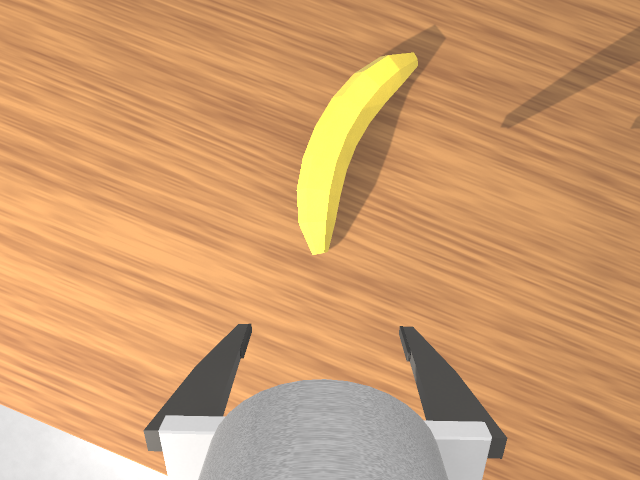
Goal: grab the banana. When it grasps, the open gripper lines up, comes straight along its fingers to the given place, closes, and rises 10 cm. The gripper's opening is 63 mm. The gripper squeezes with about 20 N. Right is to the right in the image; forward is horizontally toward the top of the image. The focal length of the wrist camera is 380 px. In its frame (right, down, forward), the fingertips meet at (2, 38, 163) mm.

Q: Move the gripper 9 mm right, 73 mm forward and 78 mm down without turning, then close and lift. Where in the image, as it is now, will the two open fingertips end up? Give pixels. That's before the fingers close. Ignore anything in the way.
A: (290, 191) and (389, 192)

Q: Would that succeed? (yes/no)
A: yes
